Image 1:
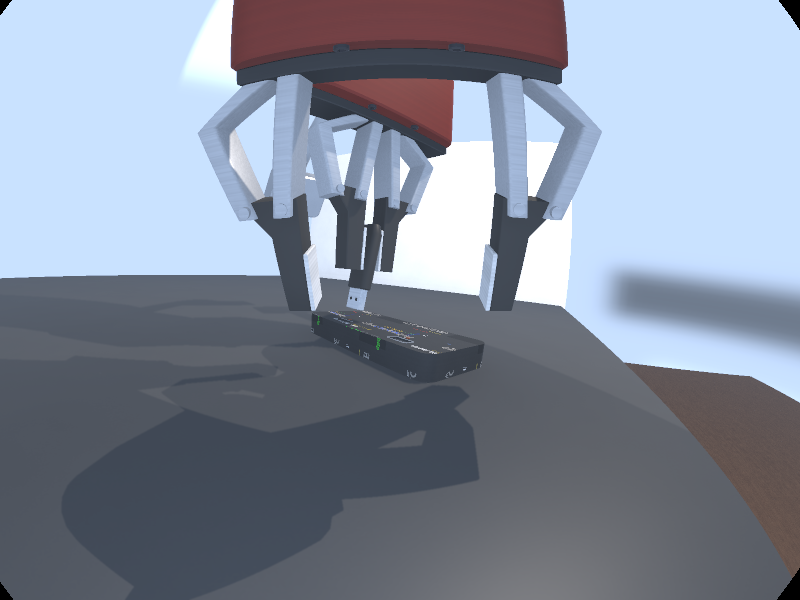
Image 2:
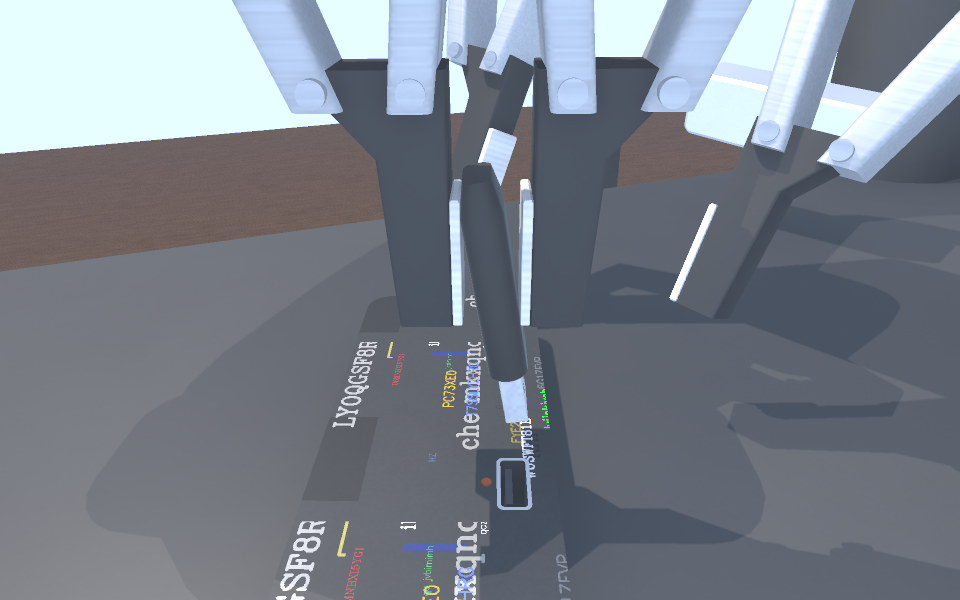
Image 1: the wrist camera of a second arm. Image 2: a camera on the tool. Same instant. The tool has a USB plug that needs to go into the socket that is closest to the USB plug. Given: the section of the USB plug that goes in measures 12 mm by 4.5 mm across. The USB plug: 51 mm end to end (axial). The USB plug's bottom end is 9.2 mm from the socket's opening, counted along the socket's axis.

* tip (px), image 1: (354, 308)
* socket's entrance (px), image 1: (342, 320)
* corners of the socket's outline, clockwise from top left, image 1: (334, 318), (341, 318), (351, 321), (344, 322)
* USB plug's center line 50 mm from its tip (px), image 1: (372, 226)
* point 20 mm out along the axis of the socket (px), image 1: (345, 288)
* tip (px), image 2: (516, 404)
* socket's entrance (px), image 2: (513, 482)
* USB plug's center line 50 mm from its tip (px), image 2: (477, 176)
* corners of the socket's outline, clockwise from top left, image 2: (500, 460), (525, 460), (528, 507), (501, 506)
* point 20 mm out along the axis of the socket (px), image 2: (515, 401)
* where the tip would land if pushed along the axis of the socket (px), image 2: (515, 438)
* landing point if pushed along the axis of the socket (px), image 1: (353, 324)
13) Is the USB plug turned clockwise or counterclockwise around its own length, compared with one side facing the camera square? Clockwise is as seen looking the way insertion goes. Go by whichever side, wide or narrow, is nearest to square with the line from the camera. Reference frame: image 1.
counterclockwise
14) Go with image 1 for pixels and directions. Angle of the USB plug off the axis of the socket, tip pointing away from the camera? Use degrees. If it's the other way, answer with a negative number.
-5
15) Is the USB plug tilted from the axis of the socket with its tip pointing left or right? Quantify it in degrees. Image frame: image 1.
left, 7°
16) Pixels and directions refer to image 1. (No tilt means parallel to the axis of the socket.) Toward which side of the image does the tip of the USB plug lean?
Left
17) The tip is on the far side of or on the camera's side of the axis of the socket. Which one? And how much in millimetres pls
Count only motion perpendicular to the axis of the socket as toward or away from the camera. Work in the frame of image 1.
camera's side, 11 mm
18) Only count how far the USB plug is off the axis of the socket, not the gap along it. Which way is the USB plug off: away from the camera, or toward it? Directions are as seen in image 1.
toward
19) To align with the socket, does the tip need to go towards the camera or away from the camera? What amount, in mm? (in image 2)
towards, 13 mm
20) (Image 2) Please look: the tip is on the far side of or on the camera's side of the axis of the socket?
far side
